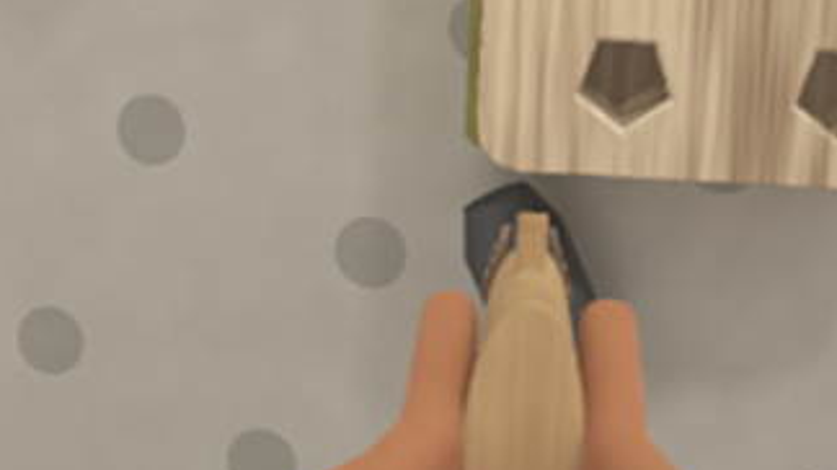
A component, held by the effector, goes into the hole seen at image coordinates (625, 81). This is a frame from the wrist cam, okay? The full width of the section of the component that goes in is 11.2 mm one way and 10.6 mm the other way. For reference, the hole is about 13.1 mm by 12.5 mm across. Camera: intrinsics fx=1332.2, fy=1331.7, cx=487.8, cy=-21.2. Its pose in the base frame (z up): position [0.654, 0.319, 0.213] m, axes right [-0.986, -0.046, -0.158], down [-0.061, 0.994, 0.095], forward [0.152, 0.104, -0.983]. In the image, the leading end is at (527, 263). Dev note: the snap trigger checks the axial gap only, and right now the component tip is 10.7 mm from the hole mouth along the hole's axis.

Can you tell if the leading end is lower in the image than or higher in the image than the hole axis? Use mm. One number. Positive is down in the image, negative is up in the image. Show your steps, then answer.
Leading end at (527, 263), hole at (625, 81)
Gap along the axis ≈ 10.7 mm
Pushed straight in, it lands at (528, 239)
Its miss has a component of 158.7 px down in the image
Scale that way ≈ 7.0 px/mm
Offset = 158.7 / 7.0 = 22.7 mm
So: 22.7
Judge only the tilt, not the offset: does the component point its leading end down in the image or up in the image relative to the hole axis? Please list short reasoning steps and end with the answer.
Leading end at (527, 263)
50 mm back along its center line: (526, 332)
If it were straight, that would be at (519, 426)
The difference has a component of 91.2 px up in the image
At about 10.06 px/mm, that's 91.2 / 10.06 = 9.1 mm
Its back end leans asin(9.1 / 50) = 10° that way, so its leading end points down in the image
So: down
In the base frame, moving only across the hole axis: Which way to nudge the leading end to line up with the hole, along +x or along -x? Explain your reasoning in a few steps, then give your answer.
Move right ≈ 13.4 mm, along [-0.99, -0.05, -0.11]
Move down in the image ≈ -22.7 mm, along [-0.05, 1.00, -0.01]
x: 13.4 × -0.99 + -22.7 × -0.05 = -12.1 mm
So: -x
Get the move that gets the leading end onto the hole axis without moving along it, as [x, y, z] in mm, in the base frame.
[-12.2, -23.3, -1.4]
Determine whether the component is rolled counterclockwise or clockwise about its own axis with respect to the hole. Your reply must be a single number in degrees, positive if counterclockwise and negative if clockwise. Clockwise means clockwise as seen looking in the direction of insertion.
0
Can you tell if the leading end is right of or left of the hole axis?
left
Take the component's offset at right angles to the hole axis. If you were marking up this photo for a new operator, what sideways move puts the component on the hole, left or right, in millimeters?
Right, 13.4 mm
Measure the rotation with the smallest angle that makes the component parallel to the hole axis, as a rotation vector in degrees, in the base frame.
[-10, 0, -1]
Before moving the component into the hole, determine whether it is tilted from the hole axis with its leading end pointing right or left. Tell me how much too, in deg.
1 degree left
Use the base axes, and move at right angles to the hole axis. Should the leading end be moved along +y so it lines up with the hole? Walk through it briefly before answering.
Move right ≈ 13.4 mm, along [-0.99, -0.05, -0.11]
Move down in the image ≈ -22.7 mm, along [-0.05, 1.00, -0.01]
y: 13.4 × -0.05 + -22.7 × 1.0 = -23.4 mm
So: no
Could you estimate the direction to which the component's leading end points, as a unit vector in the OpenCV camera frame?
[0.03, 0.08, 1.00]
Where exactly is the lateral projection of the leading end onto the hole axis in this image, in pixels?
(630, 96)
